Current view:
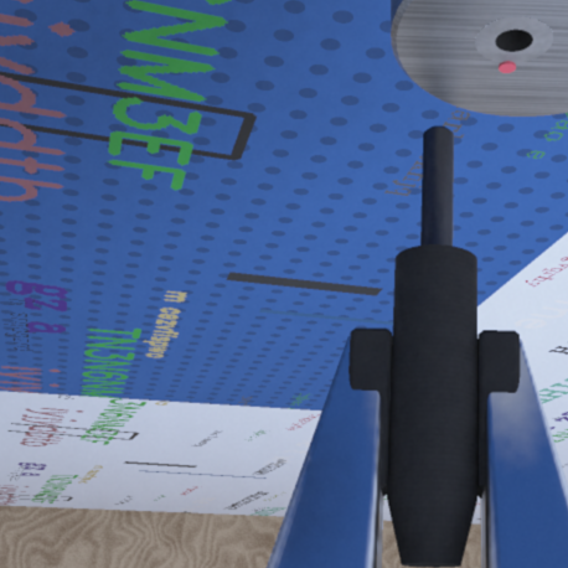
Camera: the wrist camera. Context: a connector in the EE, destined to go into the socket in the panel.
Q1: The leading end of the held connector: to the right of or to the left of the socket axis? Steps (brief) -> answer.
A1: Leading end at (438, 131), socket at (514, 40)
Gap along the axis ≈ 1.5 mm
Pushed straight in, it lands at (438, 120)
Its miss has a component of 78.8 px to the left
Scale that way ≈ 8.29 px/mm
Offset = 78.8 / 8.29 = 9.5 mm
=> left

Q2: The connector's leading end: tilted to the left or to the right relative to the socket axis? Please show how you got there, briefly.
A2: Leading end at (438, 131)
50 mm back along its center line: (431, 528)
If it were straight, that would be at (449, 528)
The difference has a component of 18.1 px to the left
At about 9.02 px/mm, that's 18.1 / 9.02 = 2.0 mm
Its rear end leans asin(2.0 / 50) = 2° that way, so its leading end points to the right
=> right

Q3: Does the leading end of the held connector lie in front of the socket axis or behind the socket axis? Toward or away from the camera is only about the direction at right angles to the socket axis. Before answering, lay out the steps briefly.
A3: Leading end at (438, 131), socket at (514, 40)
Gap along the axis ≈ 1.5 mm
Pushed straight in, it lands at (438, 120)
Its miss has a component of 75.7 px away from the viewer
Scale that way ≈ 4.57 px/mm
Offset = 75.7 / 4.57 = 16.6 mm
=> behind
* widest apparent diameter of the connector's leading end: 22 px
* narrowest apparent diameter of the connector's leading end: 11 px
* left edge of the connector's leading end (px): (427, 131)
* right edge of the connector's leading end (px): (449, 130)
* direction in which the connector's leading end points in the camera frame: [0.02, -0.94, 0.34]
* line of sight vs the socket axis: 55°
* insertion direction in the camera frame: [-0.03, -0.94, 0.34]
